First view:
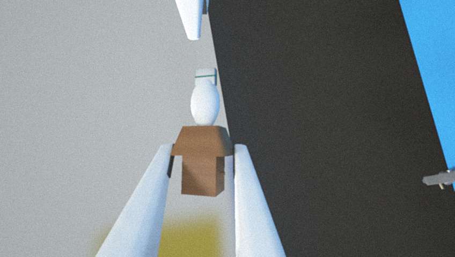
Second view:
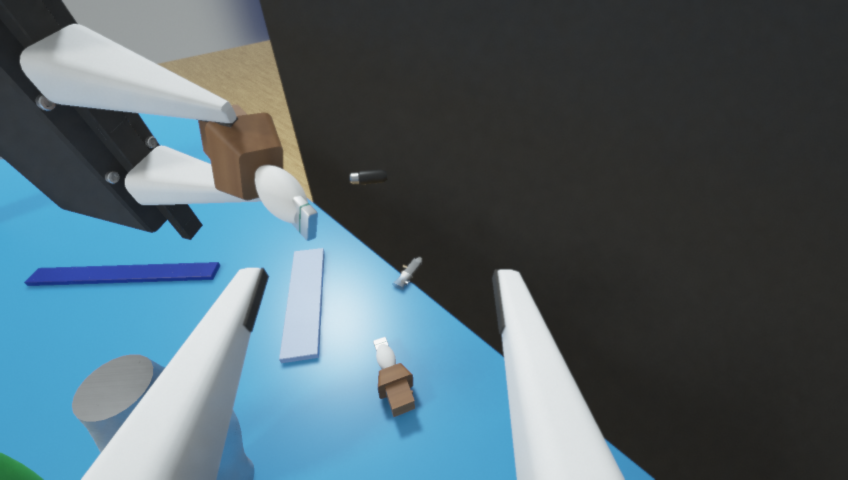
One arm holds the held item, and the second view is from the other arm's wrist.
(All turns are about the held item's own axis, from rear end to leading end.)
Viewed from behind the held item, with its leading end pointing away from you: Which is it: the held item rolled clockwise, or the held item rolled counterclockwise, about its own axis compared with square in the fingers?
Counterclockwise
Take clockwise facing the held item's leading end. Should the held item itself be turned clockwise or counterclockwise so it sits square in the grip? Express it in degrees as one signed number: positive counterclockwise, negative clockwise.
15.9
